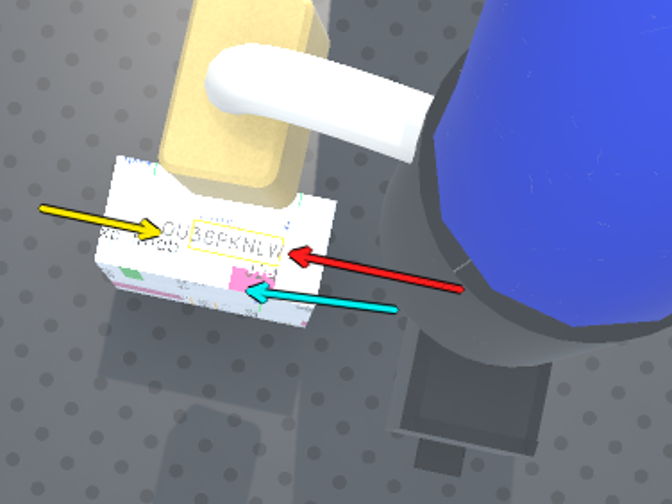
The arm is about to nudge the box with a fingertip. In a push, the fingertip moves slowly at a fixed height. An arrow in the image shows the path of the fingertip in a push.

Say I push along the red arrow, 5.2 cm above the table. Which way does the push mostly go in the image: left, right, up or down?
left

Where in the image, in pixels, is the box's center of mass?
(218, 248)

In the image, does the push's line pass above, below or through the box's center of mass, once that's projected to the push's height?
Through it

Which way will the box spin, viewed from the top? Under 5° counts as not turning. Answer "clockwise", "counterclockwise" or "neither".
neither
